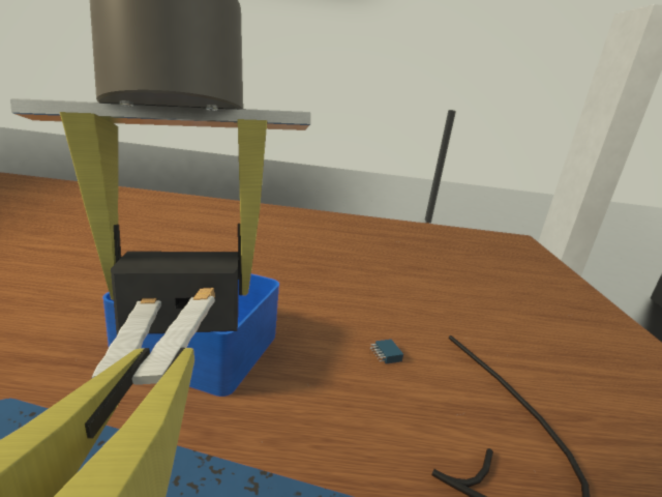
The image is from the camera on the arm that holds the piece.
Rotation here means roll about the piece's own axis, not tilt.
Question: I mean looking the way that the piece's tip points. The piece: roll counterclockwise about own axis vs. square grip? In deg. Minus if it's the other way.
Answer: 4
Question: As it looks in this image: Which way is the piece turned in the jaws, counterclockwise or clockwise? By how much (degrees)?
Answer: Counterclockwise, 4 deg
